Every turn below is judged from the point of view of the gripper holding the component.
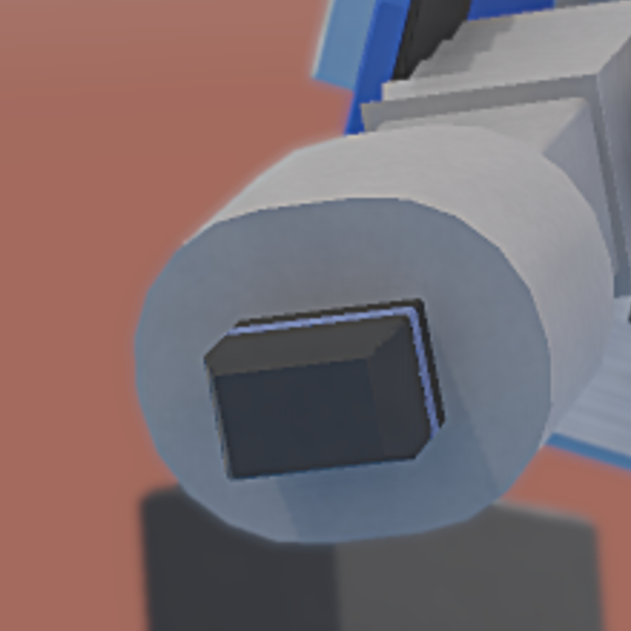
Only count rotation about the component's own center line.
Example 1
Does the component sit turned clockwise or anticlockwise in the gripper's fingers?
Clockwise
